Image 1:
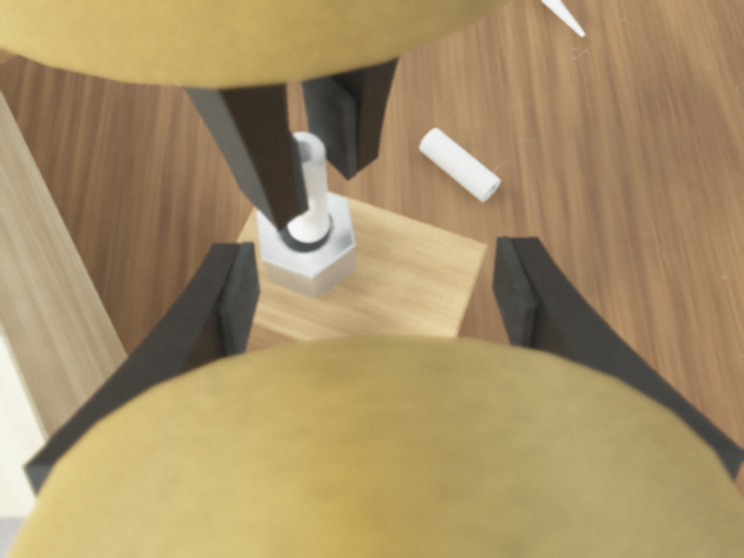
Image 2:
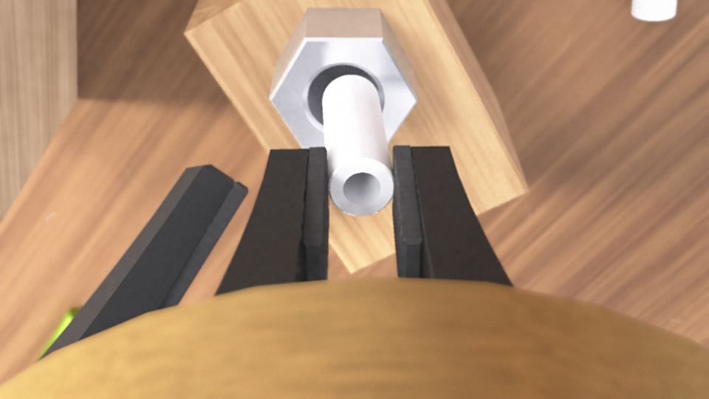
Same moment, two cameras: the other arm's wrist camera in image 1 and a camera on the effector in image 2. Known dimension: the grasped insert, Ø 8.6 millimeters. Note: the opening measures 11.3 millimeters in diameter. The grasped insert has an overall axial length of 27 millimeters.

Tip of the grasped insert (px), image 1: [308, 223]
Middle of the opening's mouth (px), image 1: [305, 227]
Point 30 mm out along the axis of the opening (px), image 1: [288, 149]
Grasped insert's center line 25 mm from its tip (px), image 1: [301, 156]
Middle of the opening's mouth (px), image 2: [343, 100]
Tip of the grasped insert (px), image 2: [351, 101]
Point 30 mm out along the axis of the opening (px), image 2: [343, 201]
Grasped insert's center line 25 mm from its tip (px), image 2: [361, 182]
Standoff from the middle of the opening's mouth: 0 mm
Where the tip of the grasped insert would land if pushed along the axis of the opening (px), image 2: [351, 100]
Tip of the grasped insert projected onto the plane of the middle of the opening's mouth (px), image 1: [309, 224]
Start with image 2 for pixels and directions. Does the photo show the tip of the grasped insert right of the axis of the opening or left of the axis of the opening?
Right
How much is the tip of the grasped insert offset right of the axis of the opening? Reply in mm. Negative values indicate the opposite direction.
1
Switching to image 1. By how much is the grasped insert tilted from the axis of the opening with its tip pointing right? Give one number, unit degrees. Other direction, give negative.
-2
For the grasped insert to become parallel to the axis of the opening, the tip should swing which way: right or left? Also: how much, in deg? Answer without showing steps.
Right, 2 deg
